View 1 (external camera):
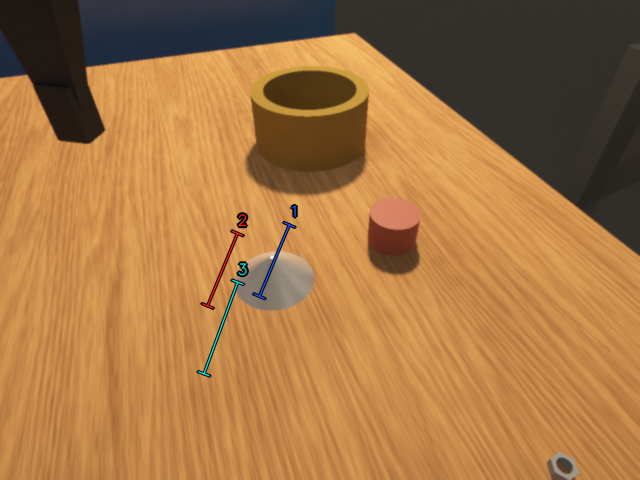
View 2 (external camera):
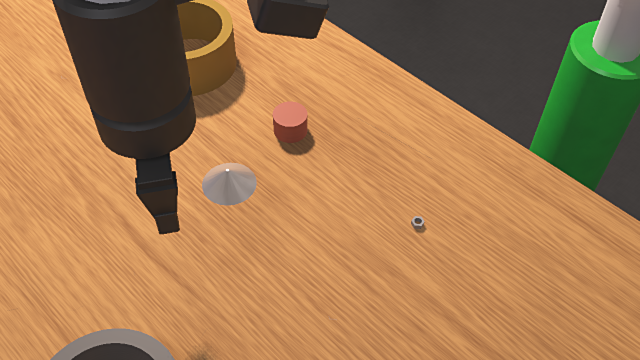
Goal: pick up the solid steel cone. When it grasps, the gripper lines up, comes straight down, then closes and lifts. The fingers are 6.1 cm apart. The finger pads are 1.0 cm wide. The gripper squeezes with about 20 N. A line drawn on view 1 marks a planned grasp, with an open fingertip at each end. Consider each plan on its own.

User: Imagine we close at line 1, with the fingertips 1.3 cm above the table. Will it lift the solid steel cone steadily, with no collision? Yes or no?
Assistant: No

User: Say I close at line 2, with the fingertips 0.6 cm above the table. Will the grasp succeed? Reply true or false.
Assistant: false
